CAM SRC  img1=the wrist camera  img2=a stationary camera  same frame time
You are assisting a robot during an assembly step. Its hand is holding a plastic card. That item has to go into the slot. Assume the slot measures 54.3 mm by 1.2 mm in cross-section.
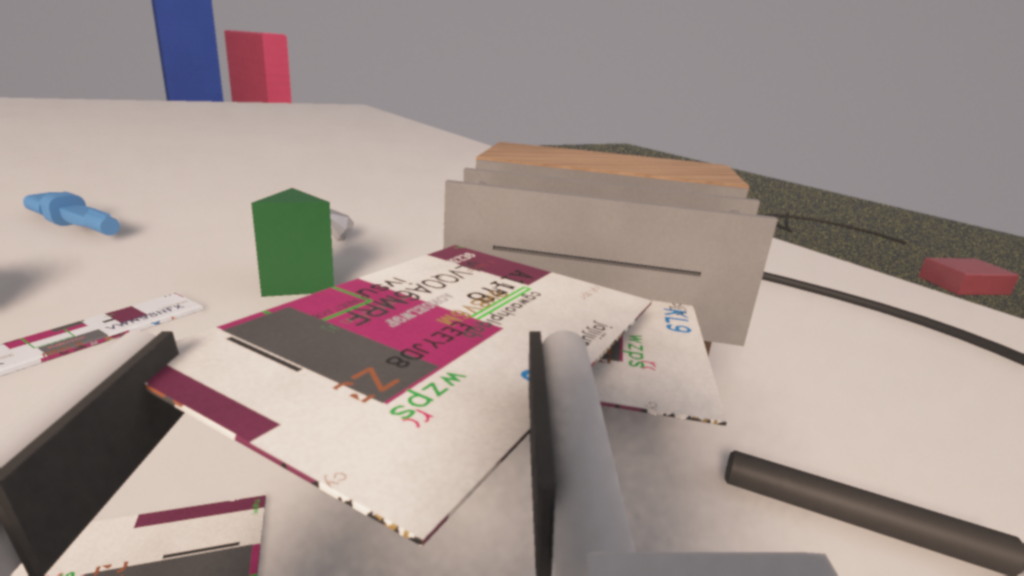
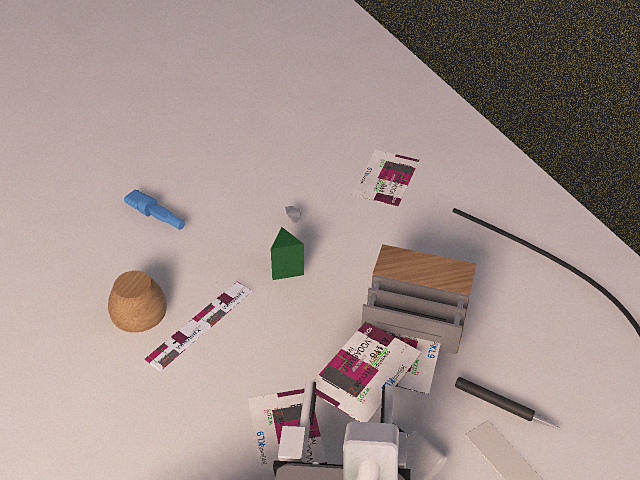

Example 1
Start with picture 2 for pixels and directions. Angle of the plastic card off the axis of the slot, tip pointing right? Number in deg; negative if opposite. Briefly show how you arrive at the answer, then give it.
Tip at (393, 336)
50 mm back along its center line: (360, 375)
If it were straight, that would be at (379, 385)
The difference has a component of 20.5 px left
At about 1.28 px/mm, that's 20.5 / 1.28 = 16.0 mm
Its back end leans asin(16.0 / 50) = 19° that way, so its tip points right
Final answer: +19
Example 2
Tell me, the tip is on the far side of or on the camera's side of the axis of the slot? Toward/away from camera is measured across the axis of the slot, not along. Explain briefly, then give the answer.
Picture 2: tip at (393, 336), slot at (409, 329)
Picture 1: tip at (545, 272), slot at (594, 260)
Let g be the gap along the axis, d the offset away from picture 2's camera, and s the offset to the right in picture 2
s ≈ -11.3 mm
In picture 2 it looks 9.3 mm out along the axis: 0.78 g + 0.63 d + 0.01 s = 9.3
In picture 1 it looks 4.3 mm out along the axis: 0.33 g + 0.94 d + 0.09 s = 4.3
Solving: g = 10.5 mm, d = 2.0 mm
Final answer: Far side
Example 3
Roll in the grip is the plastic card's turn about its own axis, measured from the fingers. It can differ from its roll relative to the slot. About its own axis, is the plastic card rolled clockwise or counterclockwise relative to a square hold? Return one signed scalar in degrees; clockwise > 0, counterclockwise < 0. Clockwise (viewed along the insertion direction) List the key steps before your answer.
Across its tip, its midline runs from (367, 322) to (420, 351)
Square in the fingers, that would run from (367, 325) to (420, 348)
So it's rolled about 8° clockwise
Final answer: +8
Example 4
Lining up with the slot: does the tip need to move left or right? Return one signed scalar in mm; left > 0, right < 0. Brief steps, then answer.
Tip at (393, 336), slot at (409, 329)
Gap along the axis ≈ 10.4 mm
Pushed straight in, it lands at (396, 327)
Its miss has a component of 13.6 px left
Scale that way ≈ 1.21 px/mm
Offset = 13.6 / 1.21 = 11.2 mm
Final answer: -11.2
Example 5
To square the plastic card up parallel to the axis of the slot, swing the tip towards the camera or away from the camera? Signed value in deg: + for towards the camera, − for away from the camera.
+1
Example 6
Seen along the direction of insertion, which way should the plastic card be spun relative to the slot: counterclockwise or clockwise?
It should be spun counterclockwise.
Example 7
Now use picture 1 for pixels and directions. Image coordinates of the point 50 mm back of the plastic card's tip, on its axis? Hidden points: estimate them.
(423, 339)
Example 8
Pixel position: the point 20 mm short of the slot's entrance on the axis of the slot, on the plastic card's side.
(590, 288)
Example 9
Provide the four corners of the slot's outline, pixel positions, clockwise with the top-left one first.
(496, 245), (696, 271), (695, 276), (496, 250)
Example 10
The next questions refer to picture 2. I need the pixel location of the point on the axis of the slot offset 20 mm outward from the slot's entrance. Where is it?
(404, 347)
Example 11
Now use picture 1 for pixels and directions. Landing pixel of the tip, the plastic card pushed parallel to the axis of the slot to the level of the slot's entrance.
(550, 258)
